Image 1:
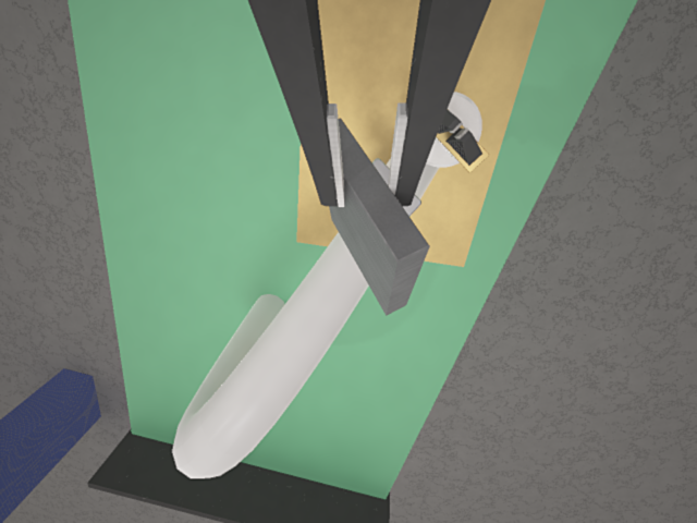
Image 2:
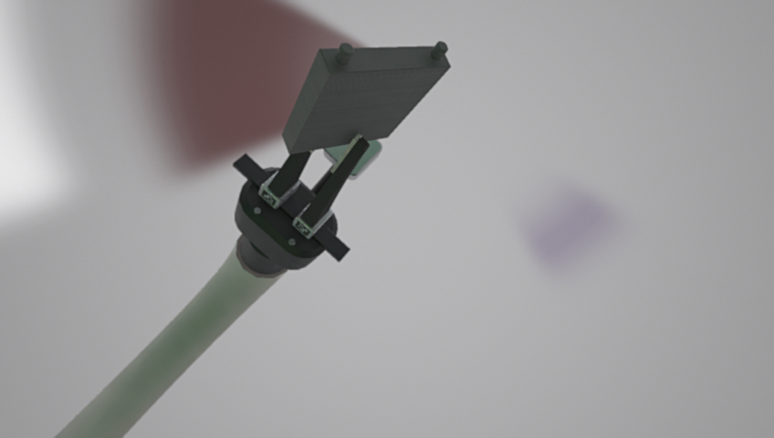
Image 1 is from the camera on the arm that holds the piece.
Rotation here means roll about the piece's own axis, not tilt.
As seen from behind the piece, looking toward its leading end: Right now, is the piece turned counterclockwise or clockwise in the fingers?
Counterclockwise

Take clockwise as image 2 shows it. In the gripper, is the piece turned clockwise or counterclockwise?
Clockwise

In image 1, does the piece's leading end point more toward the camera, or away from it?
Away

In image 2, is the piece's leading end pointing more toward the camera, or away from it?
Toward
